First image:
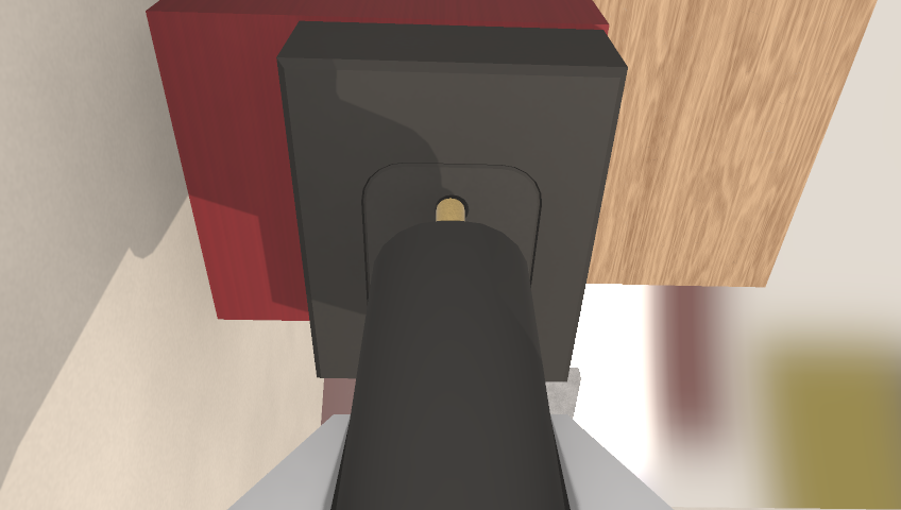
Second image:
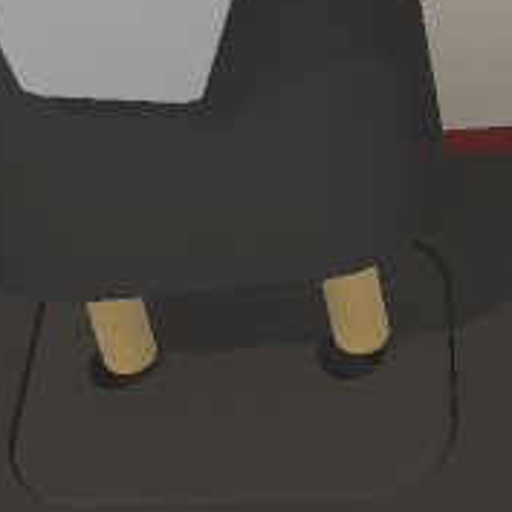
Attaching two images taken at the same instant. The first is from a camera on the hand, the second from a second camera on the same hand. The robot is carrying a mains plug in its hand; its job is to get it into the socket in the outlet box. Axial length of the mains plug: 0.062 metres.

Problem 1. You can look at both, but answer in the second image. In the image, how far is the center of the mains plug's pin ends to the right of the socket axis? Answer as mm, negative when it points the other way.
1.1

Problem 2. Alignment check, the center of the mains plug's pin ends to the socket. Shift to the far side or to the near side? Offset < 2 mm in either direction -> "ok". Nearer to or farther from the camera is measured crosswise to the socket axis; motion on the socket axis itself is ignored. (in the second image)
ok

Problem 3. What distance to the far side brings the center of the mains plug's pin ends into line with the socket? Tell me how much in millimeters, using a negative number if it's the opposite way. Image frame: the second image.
0.3

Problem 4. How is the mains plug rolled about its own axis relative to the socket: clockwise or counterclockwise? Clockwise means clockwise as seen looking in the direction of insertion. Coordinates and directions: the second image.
Counterclockwise

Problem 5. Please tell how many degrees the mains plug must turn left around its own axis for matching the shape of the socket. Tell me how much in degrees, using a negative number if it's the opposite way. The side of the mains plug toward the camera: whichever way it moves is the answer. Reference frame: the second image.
2
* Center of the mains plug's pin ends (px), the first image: (450, 257)
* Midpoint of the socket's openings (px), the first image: (449, 258)
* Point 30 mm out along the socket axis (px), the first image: (451, 394)
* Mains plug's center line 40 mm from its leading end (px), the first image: (450, 466)
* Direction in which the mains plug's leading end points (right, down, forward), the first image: [0.00, -0.60, 0.80]
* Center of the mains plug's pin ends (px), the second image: (245, 348)
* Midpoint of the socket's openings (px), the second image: (233, 359)
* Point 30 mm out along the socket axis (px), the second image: (165, 69)
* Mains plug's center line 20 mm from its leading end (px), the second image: (196, 159)
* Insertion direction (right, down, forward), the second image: [0.20, 0.85, 0.48]
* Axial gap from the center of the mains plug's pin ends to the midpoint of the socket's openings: 1.3 mm
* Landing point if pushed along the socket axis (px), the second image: (248, 359)
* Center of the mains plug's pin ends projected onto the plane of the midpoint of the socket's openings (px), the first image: (450, 252)
